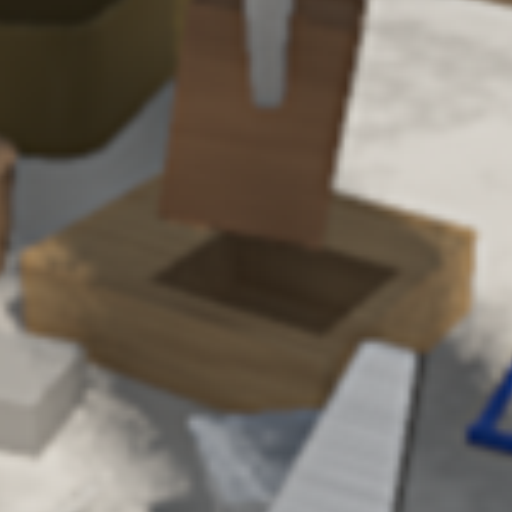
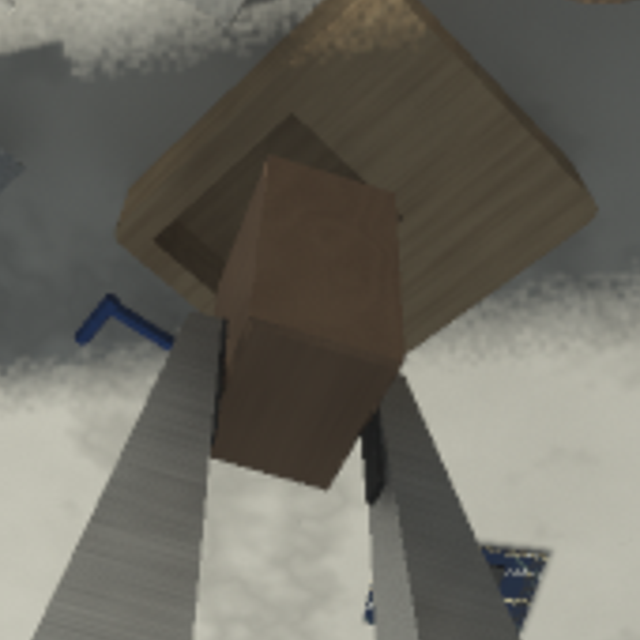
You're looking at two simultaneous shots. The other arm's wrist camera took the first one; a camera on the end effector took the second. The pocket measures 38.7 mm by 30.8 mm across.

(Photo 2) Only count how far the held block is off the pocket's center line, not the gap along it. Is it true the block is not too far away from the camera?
Yes
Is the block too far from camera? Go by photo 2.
No
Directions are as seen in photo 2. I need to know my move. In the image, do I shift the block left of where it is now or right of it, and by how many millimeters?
Left of it, 5.2 mm
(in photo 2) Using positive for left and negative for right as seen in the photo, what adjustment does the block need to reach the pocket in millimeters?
+5.2 mm
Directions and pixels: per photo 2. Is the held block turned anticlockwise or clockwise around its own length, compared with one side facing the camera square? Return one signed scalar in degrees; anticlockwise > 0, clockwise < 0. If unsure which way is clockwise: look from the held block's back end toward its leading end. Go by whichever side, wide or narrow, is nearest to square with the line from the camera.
-16
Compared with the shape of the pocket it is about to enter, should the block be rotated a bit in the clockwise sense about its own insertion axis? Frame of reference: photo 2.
Yes
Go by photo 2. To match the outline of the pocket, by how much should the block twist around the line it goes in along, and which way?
Clockwise, 27°.
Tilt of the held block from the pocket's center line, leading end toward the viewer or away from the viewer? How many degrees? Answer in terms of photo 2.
toward, 8 degrees
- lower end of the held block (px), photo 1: [245, 210]
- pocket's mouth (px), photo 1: [275, 275]
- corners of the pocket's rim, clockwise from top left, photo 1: [146, 280], [236, 221], [403, 270], [321, 337]
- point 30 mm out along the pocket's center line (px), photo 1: [278, 129]
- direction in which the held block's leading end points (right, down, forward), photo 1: [-0.20, 0.86, 0.46]
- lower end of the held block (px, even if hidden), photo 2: [302, 237]
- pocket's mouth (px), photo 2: [275, 229]
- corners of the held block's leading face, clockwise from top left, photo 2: [272, 157], [387, 192], [329, 309], [225, 278]
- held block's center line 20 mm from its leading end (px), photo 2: [298, 309]
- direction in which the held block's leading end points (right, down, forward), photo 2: [0.13, -0.62, 0.77]
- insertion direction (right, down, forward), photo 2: [0.09, -0.51, 0.86]
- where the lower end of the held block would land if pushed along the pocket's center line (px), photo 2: [302, 208]
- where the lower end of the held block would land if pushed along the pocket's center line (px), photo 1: [245, 265]
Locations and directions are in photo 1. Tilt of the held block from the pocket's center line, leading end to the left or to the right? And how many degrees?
left, 8 degrees
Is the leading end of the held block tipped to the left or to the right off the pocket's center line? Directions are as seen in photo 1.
left
